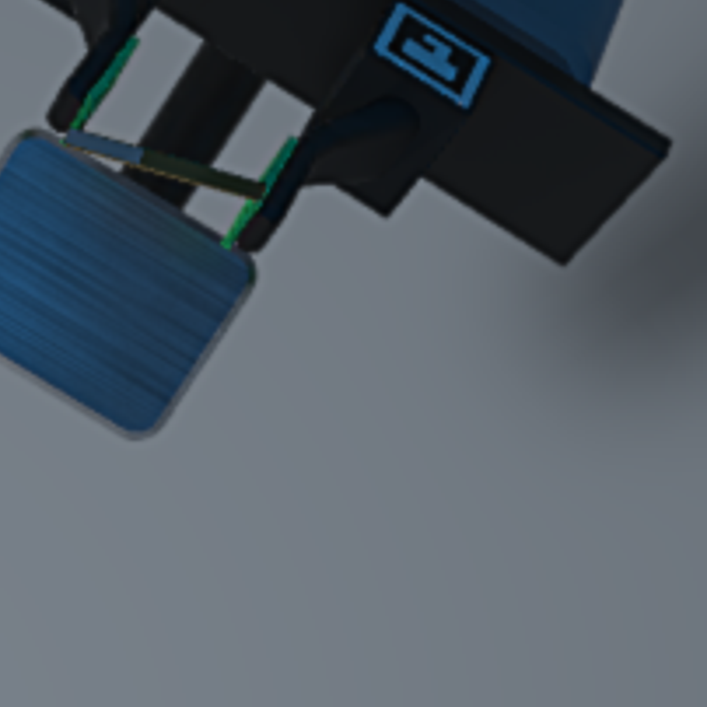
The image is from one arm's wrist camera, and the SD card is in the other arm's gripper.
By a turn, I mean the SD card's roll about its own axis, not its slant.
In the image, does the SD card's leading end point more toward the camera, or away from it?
Toward
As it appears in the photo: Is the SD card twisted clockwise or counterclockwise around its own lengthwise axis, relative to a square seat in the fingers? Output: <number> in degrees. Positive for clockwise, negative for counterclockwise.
-15
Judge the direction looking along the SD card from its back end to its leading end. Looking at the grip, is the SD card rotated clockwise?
Yes
